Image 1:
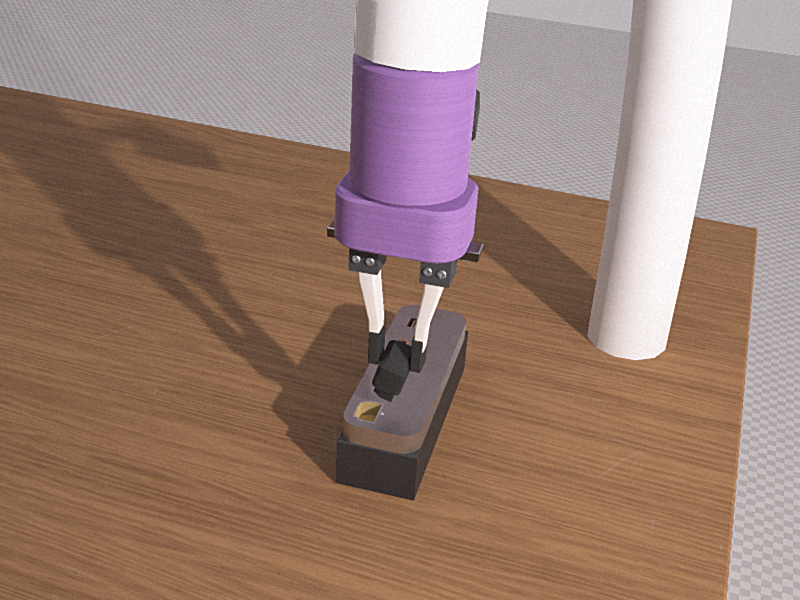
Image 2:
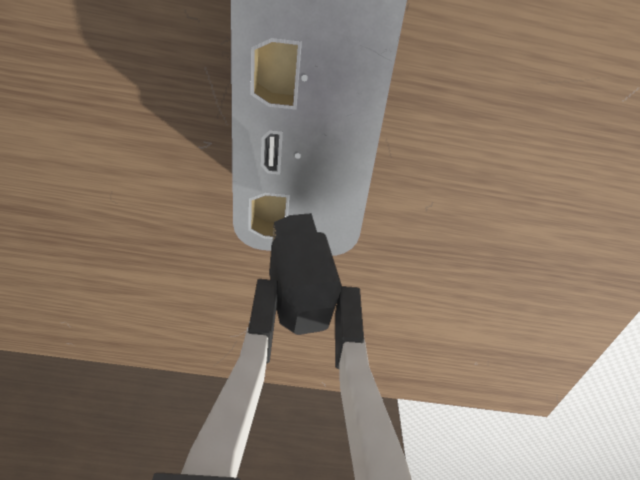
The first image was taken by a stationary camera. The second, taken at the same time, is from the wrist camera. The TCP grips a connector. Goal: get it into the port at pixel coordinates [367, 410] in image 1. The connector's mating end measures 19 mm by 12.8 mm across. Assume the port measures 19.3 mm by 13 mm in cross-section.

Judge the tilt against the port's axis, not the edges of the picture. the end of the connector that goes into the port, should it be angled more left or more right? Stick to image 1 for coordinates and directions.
right
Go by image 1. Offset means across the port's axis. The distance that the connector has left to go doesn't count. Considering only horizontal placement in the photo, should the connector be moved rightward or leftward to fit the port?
It should be moved leftward.
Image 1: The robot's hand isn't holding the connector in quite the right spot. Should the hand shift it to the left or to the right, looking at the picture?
It should shift it to the left.
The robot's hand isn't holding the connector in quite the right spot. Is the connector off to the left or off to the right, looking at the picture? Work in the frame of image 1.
It's off to the right.
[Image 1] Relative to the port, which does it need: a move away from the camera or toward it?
toward
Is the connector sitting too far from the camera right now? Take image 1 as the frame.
Yes
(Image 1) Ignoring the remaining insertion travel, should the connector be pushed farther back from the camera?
No.
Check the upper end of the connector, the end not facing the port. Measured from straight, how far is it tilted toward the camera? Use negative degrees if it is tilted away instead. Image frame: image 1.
17.6°
